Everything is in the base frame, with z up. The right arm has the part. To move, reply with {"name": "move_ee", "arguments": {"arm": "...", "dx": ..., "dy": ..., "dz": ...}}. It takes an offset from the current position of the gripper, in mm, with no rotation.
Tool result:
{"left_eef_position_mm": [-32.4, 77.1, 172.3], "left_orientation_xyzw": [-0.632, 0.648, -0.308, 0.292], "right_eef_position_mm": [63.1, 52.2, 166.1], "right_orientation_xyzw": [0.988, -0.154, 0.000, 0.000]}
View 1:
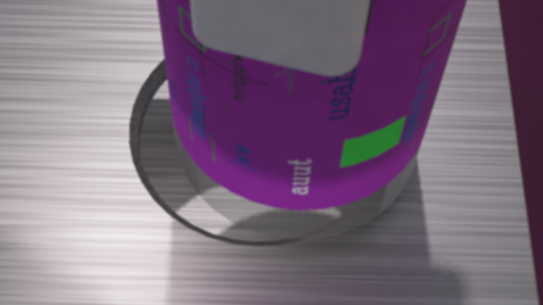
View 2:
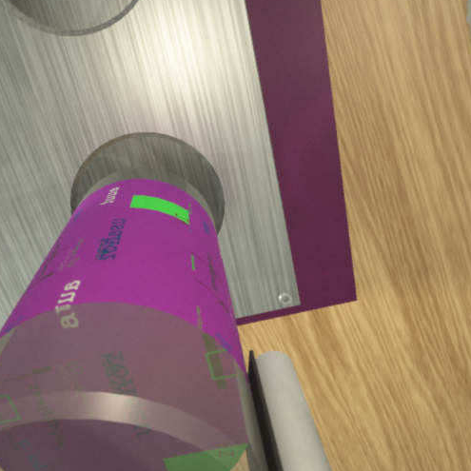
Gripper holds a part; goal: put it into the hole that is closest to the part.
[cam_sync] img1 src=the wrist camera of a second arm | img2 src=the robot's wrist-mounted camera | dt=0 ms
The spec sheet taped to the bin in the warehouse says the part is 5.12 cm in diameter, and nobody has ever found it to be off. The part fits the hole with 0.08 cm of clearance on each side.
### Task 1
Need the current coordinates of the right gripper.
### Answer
[63.1, 52.2, 166.1]
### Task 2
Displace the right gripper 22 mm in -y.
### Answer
{"name": "move_ee", "arguments": {"arm": "right", "dx": 0.0, "dy": -22.0, "dz": 0.0}}
